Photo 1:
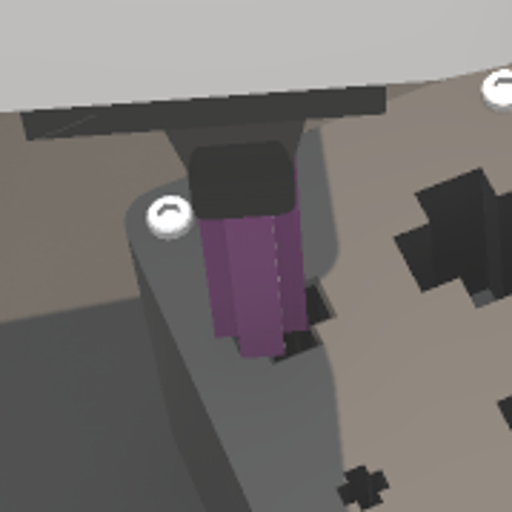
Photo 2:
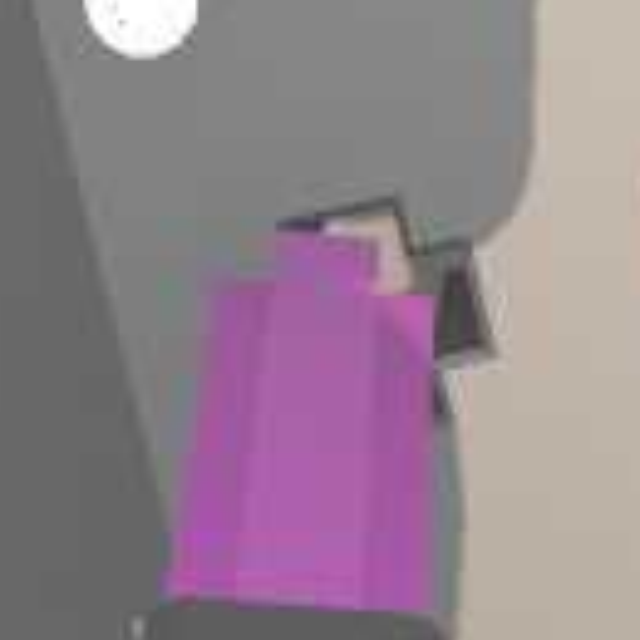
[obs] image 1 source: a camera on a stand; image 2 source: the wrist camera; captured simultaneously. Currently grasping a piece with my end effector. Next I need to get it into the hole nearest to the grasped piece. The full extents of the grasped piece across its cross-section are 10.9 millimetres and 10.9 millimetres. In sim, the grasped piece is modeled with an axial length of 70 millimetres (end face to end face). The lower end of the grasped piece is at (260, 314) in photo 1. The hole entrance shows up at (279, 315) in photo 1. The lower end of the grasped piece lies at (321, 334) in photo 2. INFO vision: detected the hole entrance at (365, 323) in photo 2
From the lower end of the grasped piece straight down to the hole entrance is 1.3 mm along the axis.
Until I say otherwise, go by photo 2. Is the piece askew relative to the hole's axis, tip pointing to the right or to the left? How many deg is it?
left, 1.6°
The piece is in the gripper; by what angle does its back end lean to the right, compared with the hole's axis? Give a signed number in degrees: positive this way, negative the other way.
1.6
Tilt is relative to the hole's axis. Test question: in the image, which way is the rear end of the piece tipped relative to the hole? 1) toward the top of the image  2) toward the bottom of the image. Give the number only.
2
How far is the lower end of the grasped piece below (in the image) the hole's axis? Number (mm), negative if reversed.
0.3
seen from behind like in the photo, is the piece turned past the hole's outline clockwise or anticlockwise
clockwise
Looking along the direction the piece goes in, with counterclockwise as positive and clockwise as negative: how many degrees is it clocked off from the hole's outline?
-18.8°
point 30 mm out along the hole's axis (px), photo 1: (253, 161)
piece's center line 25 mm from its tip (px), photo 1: (251, 224)
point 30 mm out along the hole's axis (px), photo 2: (328, 460)
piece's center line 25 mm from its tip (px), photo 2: (301, 556)
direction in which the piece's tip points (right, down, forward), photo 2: [-0.03, -0.37, 0.93]
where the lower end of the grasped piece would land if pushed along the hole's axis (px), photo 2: (322, 329)
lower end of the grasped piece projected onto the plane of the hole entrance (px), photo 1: (261, 320)
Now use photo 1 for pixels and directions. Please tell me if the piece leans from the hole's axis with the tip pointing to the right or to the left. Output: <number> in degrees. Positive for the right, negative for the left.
-1.6
